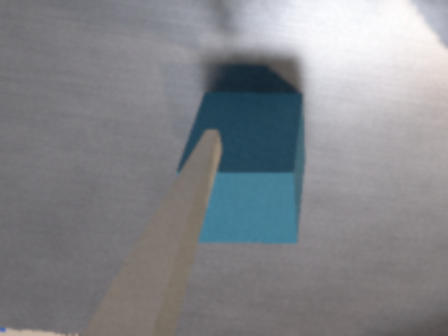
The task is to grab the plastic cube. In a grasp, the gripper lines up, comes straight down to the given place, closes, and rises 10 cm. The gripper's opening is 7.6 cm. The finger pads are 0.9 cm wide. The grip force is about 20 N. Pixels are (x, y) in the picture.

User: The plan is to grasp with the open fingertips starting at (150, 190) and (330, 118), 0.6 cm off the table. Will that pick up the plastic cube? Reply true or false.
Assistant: true
